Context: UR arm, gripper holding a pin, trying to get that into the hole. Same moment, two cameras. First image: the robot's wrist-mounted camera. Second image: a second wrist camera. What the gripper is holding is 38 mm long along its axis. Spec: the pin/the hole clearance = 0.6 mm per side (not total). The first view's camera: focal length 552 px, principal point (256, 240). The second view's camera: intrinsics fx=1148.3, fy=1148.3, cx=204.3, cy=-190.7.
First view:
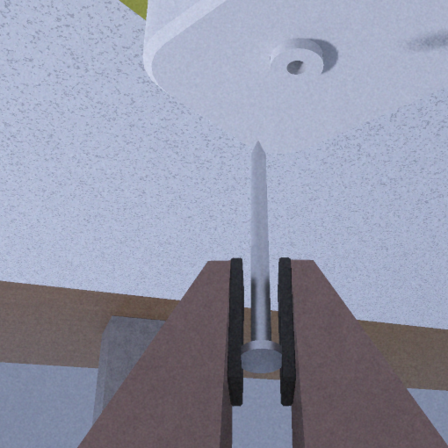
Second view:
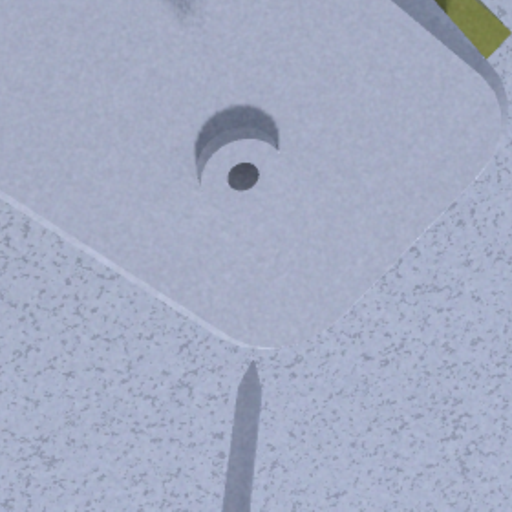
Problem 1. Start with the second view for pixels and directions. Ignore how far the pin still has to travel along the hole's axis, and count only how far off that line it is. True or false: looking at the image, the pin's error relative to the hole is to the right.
False

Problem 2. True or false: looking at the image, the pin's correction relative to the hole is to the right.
True

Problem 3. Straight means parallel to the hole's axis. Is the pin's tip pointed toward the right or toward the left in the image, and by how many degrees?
Toward the right, 19°

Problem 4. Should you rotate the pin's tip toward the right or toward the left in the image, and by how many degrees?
Toward the left, 19°

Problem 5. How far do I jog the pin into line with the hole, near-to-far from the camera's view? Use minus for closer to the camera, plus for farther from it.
-5.9 mm

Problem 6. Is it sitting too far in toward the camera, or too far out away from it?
Too far out away from it

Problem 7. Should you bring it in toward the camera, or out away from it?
In toward the camera
